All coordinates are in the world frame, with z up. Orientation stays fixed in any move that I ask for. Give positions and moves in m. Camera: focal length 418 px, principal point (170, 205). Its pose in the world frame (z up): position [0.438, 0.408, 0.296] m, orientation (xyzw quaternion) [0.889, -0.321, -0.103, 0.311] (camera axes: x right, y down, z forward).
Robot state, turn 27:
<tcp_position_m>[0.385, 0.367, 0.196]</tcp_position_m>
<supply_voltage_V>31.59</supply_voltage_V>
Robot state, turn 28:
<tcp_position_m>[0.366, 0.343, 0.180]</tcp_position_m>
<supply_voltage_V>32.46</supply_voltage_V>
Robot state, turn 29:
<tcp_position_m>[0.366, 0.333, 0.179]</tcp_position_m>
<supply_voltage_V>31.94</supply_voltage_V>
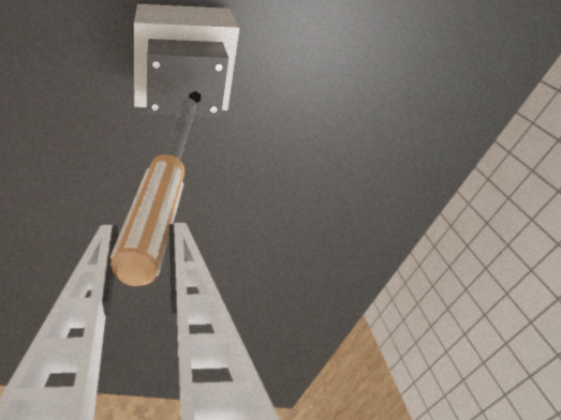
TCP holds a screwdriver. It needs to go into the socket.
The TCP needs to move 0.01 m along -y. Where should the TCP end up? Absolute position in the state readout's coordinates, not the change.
[0.366, 0.323, 0.179]
